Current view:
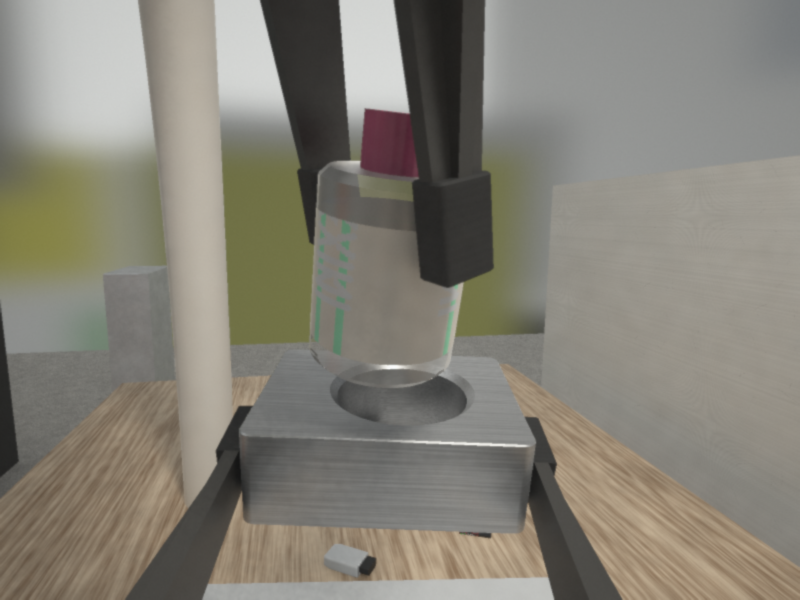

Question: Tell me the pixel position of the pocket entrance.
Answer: [402, 388]
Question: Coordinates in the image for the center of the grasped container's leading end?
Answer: [379, 355]
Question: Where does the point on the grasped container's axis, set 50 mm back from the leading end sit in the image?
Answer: [402, 148]
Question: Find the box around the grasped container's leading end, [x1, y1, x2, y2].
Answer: [317, 329, 441, 387]
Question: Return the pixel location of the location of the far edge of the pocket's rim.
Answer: [402, 362]
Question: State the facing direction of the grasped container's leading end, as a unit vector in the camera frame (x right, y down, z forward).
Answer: [-0.11, 0.93, 0.35]
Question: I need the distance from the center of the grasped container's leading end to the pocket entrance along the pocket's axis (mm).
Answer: 14.6 mm
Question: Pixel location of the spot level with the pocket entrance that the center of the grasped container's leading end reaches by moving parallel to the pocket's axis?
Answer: [377, 408]
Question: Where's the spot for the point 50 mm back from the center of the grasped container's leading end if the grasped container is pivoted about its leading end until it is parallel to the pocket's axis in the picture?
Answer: [387, 146]
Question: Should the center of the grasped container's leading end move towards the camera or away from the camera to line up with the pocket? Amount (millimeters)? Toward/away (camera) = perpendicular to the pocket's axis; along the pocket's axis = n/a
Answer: Away, 12.1 mm
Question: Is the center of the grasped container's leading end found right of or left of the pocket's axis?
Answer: Left
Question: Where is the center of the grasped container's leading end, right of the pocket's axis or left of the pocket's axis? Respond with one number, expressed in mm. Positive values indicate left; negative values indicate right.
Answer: +6.4
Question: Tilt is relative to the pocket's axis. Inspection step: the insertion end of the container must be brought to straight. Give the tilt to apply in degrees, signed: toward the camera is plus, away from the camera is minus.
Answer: 5°
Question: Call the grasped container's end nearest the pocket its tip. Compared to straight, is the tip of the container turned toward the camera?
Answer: No
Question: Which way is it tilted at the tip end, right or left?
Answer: left
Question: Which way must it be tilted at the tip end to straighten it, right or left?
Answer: right
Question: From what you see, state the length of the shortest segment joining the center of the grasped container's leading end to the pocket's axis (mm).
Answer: 13.6 mm
